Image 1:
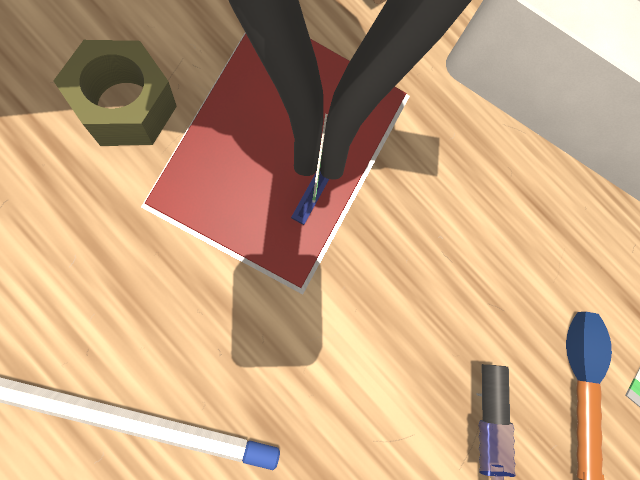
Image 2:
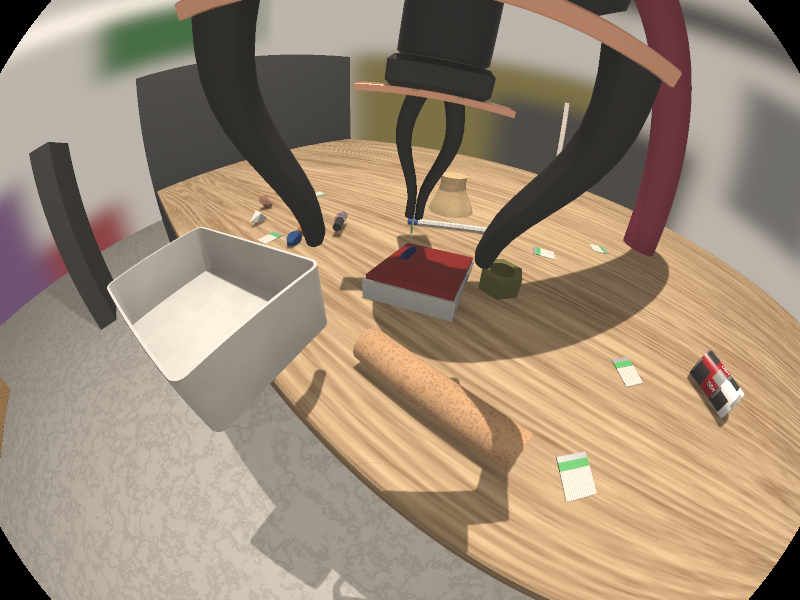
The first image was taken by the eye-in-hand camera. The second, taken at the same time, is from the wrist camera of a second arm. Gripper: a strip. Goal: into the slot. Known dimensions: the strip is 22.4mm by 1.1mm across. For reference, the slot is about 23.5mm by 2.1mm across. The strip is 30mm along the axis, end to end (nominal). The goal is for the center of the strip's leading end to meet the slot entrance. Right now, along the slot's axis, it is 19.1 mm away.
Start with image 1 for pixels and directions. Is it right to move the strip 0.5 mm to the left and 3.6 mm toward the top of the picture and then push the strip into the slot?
No. That move goes the wrong way. Swing the strip's tail end 2° to the right and 3° toward the bottom of the picture, pivoting on its leading end. Twist it 20° clockwise, as seen from its tail end. Shift the strip 0.5 mm to the left and 3.6 mm toward the bottom of the picture. Then push it straight in.

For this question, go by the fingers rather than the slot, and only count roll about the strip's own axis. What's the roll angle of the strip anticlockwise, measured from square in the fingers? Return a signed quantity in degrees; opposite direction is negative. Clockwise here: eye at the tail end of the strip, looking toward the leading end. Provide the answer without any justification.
-1
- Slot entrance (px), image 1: (313, 192)
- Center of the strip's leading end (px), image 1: (317, 174)
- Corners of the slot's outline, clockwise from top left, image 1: (324, 167), (328, 170), (302, 217), (298, 215)
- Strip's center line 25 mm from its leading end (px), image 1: (320, 152)
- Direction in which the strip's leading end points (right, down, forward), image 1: [-0.04, 0.12, 0.99]
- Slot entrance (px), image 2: (408, 250)
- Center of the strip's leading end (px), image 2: (410, 233)
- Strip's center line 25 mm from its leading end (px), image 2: (414, 208)
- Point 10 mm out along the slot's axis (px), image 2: (409, 241)
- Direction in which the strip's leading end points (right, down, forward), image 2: [-0.14, 0.84, 0.53]
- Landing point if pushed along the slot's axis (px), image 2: (408, 251)
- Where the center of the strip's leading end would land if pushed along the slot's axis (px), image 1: (314, 184)

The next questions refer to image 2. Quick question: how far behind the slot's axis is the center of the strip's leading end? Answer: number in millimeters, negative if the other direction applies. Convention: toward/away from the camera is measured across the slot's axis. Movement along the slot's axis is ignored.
-3.6

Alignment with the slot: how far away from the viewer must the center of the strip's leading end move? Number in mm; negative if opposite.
3.6
